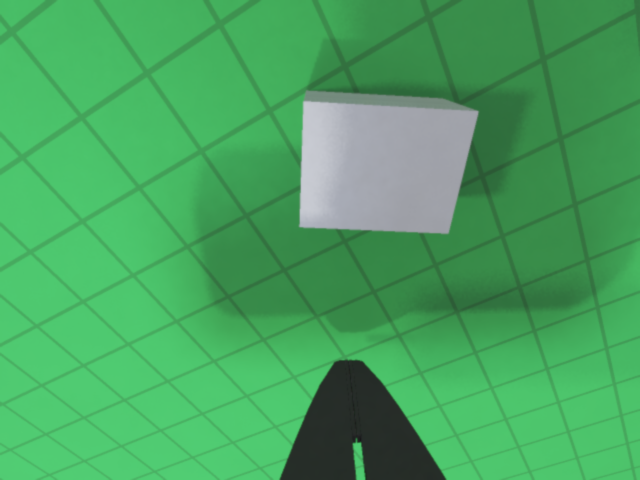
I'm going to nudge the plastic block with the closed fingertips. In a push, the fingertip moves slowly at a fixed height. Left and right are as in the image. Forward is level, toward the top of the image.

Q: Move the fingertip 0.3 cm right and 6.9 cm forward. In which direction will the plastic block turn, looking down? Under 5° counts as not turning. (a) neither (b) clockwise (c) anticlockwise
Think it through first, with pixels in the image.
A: The push goes from (348, 363) to (368, 191).
In the image, it goes mostly up.
The center of mass is at (374, 159).
The push's line passes through the center of mass.
Pushing up, through the center of mass, slides it with almost no turn.
Answer: a

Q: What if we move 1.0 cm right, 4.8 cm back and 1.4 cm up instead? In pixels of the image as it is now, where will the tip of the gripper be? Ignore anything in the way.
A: (371, 475)

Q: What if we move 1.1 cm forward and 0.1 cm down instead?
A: (349, 338)
